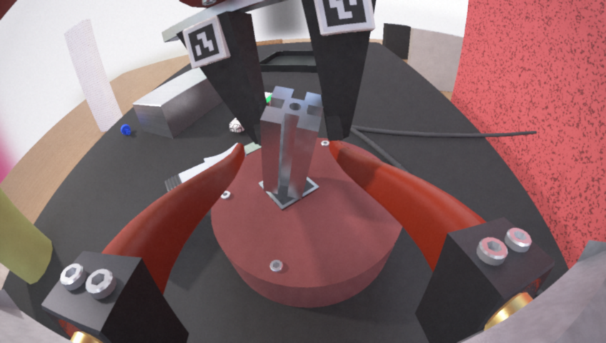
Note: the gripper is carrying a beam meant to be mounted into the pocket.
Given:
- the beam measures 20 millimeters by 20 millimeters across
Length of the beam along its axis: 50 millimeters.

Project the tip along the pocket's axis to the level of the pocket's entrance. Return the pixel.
(287, 184)

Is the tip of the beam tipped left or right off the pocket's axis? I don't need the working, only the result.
Left

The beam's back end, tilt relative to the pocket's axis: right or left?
Right

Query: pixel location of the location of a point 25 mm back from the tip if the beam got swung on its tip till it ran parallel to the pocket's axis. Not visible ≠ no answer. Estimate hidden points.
(281, 139)

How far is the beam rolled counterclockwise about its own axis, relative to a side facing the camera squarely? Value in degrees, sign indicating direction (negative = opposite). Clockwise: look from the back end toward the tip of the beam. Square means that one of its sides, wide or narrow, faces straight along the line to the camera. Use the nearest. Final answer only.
-7

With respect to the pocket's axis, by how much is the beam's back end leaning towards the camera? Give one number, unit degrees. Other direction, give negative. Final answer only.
17

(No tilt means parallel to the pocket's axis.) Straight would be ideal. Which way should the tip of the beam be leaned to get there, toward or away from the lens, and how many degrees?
Toward the lens, 17°

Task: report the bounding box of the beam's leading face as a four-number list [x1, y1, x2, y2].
[263, 159, 308, 199]

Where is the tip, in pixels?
(286, 178)

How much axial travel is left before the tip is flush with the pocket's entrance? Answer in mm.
4.5 mm
